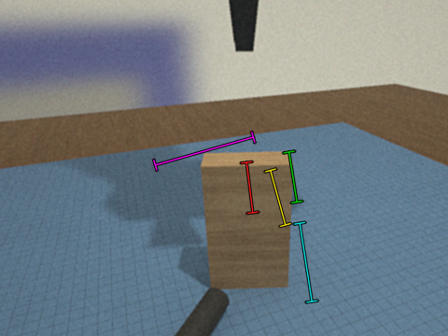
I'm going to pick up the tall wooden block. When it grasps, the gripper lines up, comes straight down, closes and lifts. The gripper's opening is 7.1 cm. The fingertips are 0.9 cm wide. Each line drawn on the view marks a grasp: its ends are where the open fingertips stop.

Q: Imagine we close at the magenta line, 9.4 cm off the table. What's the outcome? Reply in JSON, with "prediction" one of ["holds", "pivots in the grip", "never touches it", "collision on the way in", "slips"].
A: {"prediction": "never touches it"}
